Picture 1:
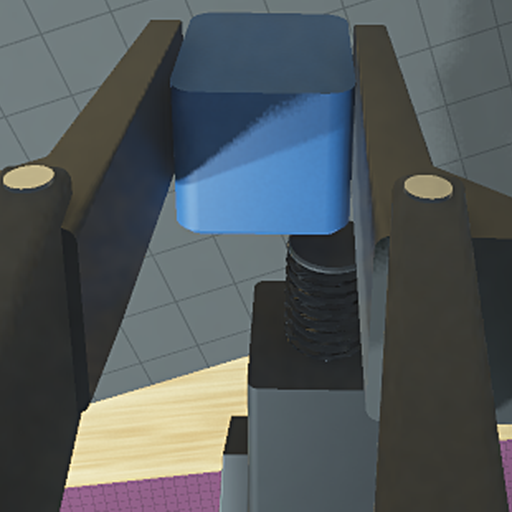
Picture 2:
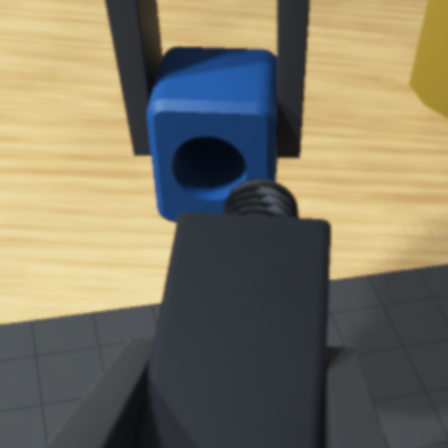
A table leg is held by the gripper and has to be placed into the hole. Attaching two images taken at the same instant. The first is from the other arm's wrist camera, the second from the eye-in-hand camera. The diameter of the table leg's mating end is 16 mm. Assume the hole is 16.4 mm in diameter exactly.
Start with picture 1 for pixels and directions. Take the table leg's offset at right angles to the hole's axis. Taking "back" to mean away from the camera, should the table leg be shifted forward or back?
forward
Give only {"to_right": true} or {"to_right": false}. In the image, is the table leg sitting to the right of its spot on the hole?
{"to_right": true}
